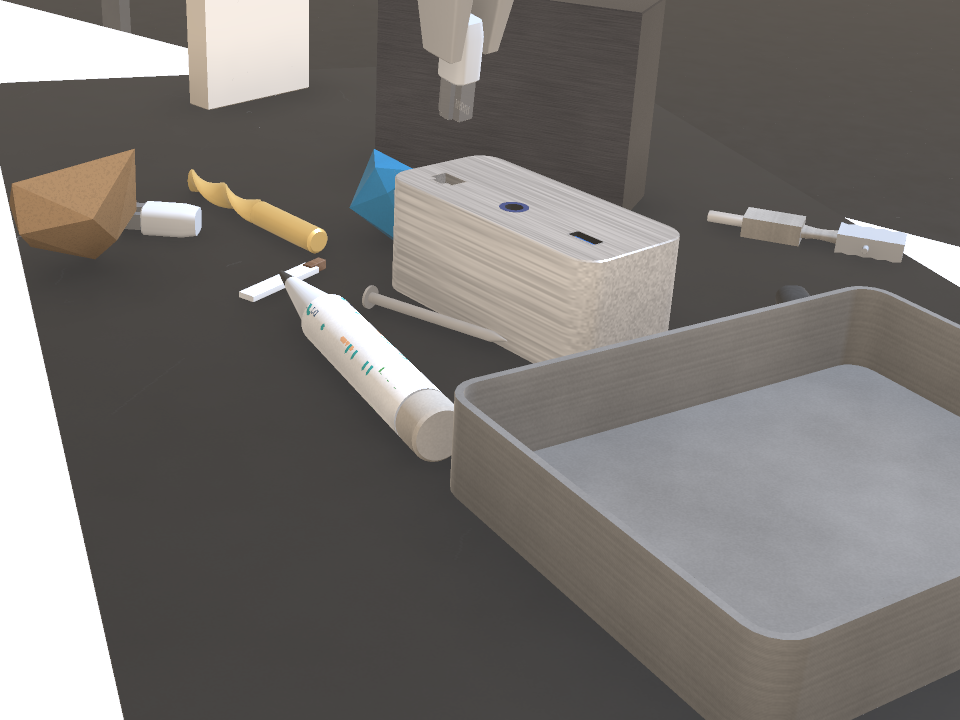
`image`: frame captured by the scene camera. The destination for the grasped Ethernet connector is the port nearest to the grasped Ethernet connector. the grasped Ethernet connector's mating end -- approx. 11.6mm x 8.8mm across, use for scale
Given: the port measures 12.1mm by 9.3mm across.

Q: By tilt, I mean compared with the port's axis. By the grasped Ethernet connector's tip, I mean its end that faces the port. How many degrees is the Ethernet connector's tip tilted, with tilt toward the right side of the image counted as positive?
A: -2°
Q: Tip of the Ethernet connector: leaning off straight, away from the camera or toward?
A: Away
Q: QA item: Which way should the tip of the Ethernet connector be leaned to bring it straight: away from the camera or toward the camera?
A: The tip should be leaned 10° toward the camera.
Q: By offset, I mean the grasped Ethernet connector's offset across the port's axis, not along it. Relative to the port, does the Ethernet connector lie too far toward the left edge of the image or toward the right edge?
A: It lies too far toward the right edge.
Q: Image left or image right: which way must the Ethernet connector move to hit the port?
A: Image left
